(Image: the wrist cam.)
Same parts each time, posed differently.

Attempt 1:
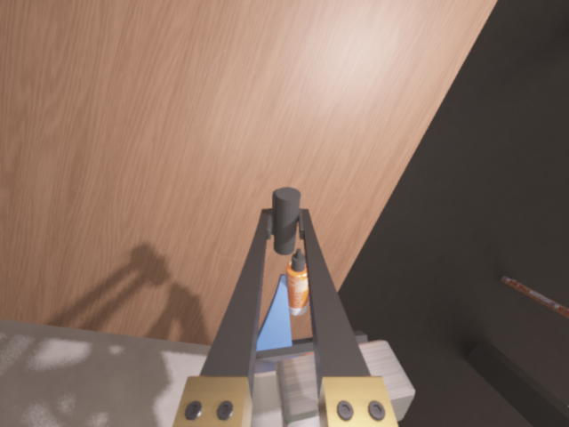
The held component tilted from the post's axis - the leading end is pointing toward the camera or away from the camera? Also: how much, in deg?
6° away
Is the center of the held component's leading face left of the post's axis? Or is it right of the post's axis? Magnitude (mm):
11 mm left
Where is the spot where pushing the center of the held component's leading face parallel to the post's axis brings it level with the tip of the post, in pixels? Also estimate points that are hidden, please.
(284, 249)
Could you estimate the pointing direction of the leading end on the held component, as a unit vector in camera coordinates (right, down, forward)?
[-0.06, 0.79, 0.61]
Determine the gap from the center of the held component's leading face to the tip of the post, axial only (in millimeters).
1

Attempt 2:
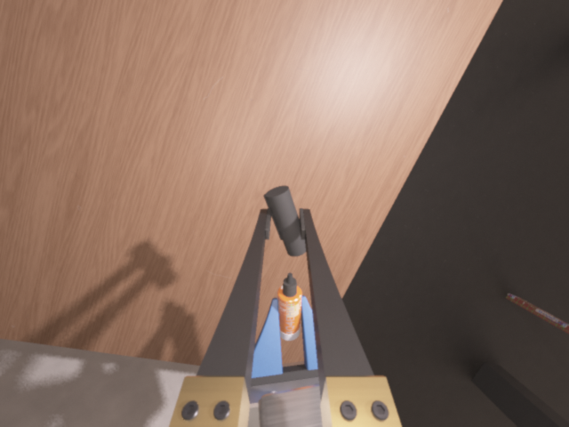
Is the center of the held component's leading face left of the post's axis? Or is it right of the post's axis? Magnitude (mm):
5 mm right
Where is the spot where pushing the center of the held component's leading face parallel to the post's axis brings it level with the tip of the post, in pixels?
(297, 270)
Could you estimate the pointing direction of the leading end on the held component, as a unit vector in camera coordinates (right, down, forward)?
[0.30, 0.84, 0.45]
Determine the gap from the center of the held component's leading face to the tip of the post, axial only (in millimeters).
18

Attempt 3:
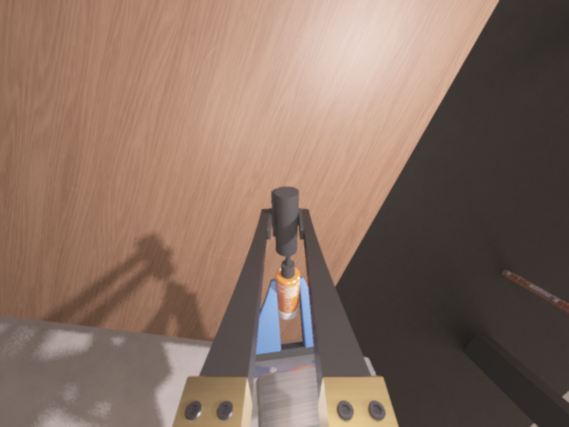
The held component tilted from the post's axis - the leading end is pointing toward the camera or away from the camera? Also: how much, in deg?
0°
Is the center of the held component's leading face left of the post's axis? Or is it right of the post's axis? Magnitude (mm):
1 mm left
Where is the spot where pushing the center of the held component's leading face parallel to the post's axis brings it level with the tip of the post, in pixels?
(286, 255)
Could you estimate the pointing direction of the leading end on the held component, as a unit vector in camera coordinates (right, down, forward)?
[0.00, 0.84, 0.55]
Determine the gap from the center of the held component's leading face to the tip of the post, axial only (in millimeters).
5

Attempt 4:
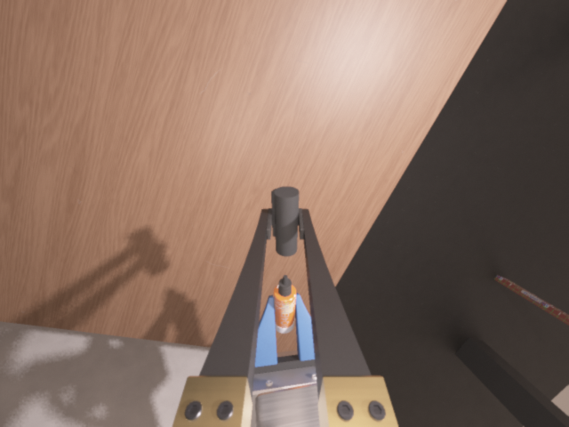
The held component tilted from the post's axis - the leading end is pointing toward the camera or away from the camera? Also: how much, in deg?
0°
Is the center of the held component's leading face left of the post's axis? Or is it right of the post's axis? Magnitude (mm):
0 mm
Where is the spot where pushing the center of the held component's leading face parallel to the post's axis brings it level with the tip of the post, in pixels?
(285, 274)
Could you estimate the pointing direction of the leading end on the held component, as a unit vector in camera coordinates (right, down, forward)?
[0.00, 0.84, 0.55]
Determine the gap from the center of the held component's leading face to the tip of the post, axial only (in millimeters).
25
